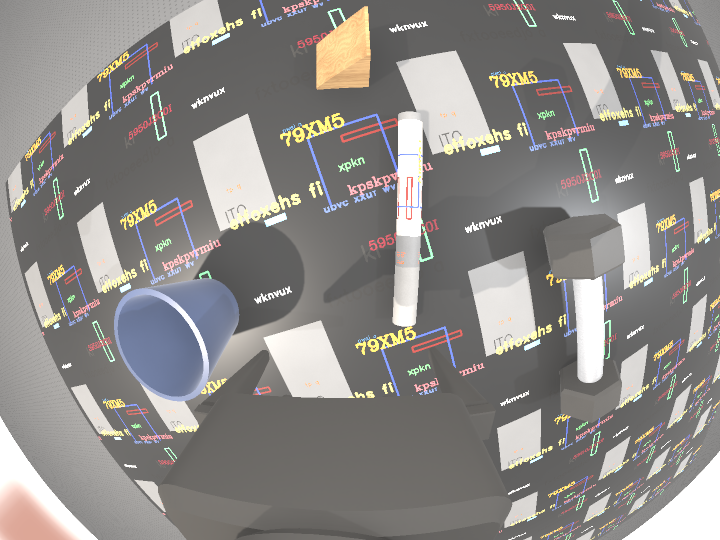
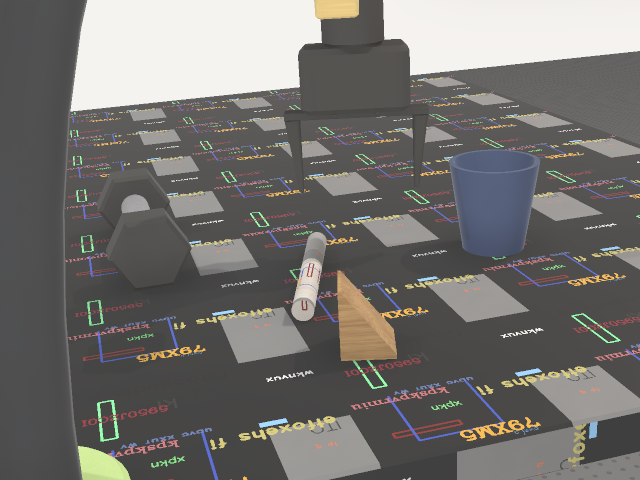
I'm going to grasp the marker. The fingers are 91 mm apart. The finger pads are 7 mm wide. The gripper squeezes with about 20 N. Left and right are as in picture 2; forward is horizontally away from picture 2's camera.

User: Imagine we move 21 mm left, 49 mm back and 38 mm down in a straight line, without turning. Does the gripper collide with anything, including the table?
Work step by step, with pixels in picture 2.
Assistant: Path of the gripper's tip: (359, 188) to (337, 253)
Height above the table: 52 mm to 14 mm
Nothing is in the way.
Answer: No.
